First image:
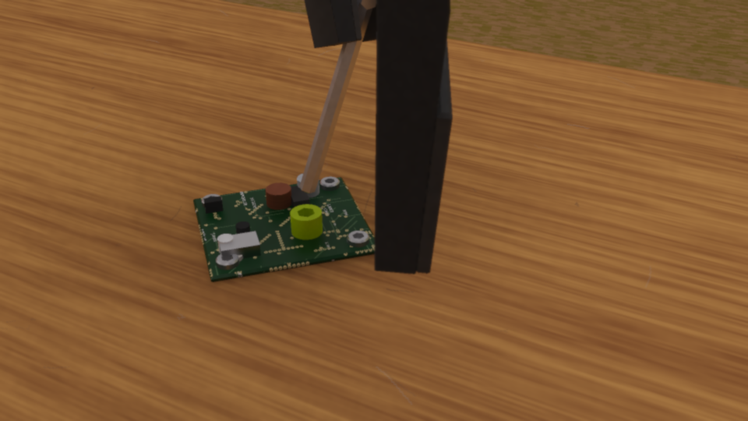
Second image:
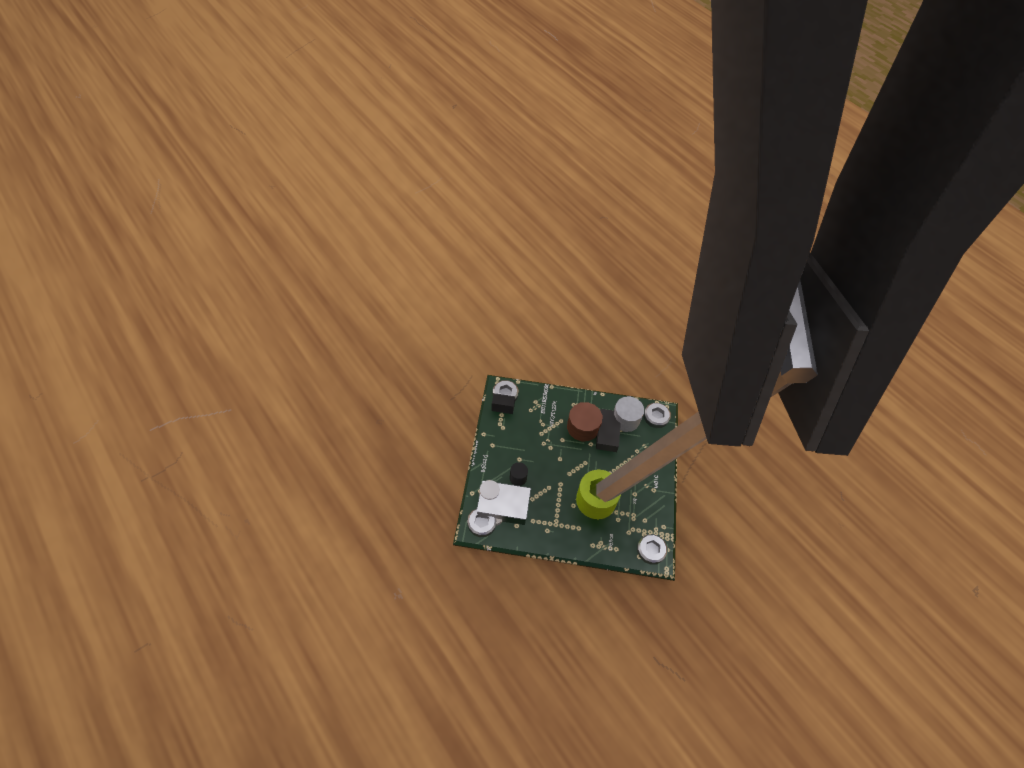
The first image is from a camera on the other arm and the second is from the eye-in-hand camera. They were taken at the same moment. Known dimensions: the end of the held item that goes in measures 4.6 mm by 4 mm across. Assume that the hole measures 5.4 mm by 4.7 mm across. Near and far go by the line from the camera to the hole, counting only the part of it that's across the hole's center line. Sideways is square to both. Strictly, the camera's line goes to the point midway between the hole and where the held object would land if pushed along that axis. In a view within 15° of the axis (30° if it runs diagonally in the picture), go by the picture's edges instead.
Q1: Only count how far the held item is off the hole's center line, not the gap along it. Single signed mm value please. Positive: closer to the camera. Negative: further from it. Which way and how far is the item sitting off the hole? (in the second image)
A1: 5.5
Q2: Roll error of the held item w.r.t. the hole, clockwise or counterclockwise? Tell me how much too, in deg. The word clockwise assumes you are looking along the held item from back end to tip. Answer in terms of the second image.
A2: Counterclockwise, 5°
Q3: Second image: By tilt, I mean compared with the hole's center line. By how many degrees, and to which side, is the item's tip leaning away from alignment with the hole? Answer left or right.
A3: 18 degrees, left
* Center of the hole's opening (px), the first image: (306, 212)
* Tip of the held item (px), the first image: (306, 189)
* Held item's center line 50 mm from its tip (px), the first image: (359, 19)
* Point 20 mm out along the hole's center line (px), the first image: (302, 151)
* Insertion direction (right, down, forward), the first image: [0.01, 0.85, 0.52]
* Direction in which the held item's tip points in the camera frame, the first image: [-0.30, 0.85, 0.43]
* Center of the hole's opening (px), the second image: (600, 488)
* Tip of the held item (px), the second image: (604, 492)
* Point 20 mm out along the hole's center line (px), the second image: (616, 446)
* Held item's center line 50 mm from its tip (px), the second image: (769, 380)
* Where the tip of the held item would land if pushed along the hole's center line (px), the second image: (596, 511)
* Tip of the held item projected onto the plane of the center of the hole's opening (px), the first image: (308, 222)
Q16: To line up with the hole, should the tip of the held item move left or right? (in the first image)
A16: Left
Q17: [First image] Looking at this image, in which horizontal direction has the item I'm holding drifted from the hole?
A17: To the right.
